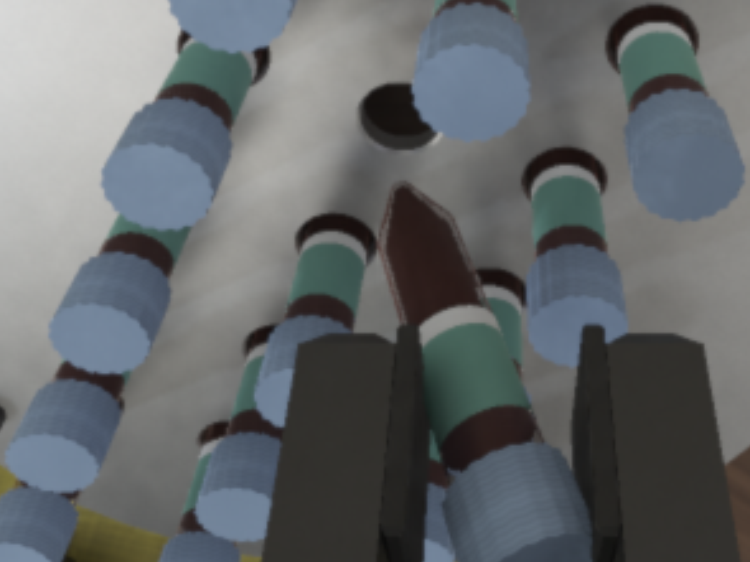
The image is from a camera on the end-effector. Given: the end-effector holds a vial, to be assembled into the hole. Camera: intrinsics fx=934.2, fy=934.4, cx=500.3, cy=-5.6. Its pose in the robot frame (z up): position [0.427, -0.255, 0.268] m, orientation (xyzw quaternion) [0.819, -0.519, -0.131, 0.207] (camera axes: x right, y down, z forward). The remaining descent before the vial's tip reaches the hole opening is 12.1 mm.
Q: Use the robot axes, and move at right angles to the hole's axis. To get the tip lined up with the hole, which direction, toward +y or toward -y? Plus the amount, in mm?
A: 1 mm +y
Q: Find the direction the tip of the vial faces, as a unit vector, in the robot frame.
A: [-0.08, 0.32, -0.95]
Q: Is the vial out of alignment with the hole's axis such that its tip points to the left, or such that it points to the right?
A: Left
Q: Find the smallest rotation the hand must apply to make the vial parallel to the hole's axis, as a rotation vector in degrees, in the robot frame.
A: [-18, -5, 0]
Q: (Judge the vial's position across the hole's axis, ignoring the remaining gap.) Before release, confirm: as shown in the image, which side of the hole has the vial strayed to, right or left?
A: Right
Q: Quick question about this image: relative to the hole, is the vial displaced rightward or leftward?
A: It's displaced rightward.
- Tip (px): (400, 187)
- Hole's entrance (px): (400, 119)
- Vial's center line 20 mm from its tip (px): (452, 334)
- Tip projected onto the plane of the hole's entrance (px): (409, 120)
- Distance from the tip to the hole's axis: 1 mm
